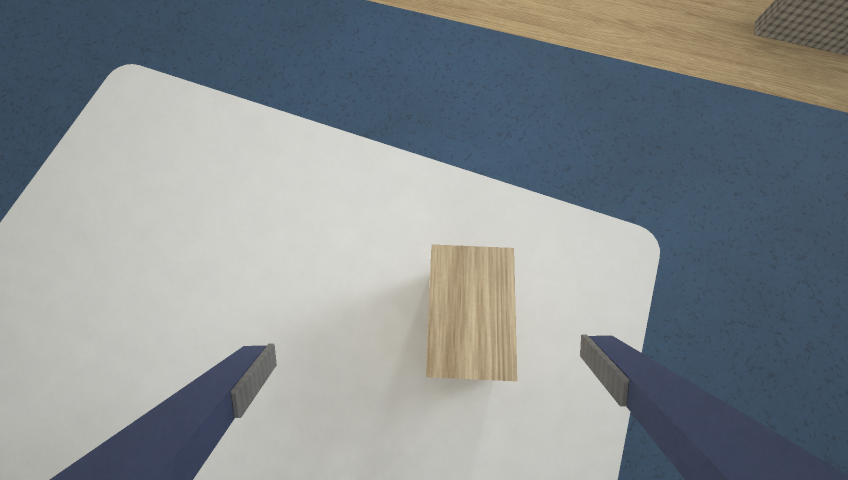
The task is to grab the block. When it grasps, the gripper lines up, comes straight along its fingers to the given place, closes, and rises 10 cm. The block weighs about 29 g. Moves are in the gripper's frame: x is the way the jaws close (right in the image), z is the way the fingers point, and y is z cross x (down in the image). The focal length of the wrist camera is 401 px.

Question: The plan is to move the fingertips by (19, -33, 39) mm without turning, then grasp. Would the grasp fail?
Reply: Yes

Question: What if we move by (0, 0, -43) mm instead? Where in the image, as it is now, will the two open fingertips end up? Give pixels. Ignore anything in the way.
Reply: (200, 459) and (664, 445)

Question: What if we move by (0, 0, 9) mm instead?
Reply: (285, 340) and (569, 332)

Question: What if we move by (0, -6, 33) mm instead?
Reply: (304, 296) and (547, 290)

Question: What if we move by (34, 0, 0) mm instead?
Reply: (387, 350) and (690, 341)

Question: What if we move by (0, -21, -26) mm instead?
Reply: (227, 323) and (628, 312)

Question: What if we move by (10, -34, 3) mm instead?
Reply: (302, 243) and (616, 234)

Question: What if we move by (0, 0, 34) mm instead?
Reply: (306, 311) and (546, 305)
